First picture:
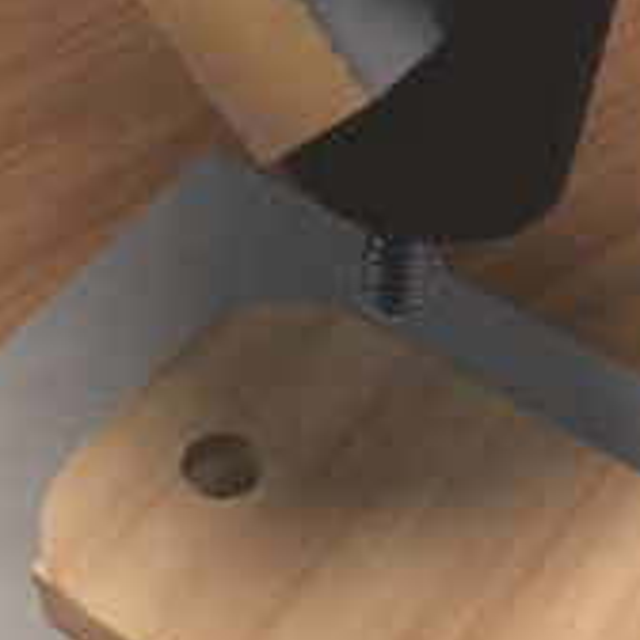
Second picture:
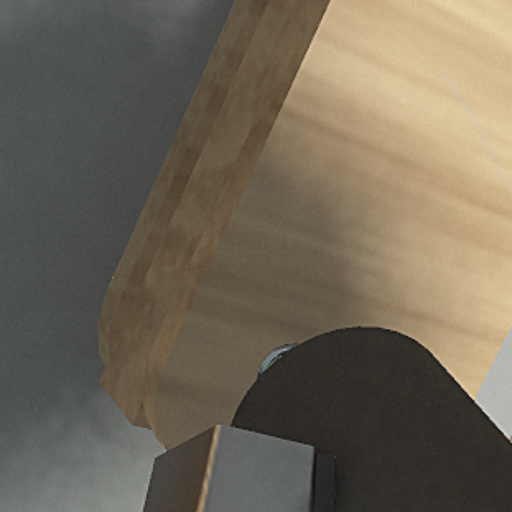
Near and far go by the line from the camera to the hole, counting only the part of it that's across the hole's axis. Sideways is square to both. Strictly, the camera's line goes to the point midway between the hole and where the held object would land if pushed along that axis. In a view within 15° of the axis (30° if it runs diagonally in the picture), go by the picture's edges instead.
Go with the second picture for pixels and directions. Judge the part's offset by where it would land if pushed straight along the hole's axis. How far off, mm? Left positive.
1.0 mm

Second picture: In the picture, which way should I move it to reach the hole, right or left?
right

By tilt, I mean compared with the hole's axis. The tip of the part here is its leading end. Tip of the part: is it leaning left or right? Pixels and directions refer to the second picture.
Right.

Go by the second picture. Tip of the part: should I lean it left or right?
Left.

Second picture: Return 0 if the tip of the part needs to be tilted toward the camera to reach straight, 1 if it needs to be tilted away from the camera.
0

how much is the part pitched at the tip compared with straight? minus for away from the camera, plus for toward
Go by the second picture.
-6°

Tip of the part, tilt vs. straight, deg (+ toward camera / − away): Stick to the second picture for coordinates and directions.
-6°

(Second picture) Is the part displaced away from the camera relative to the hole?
No
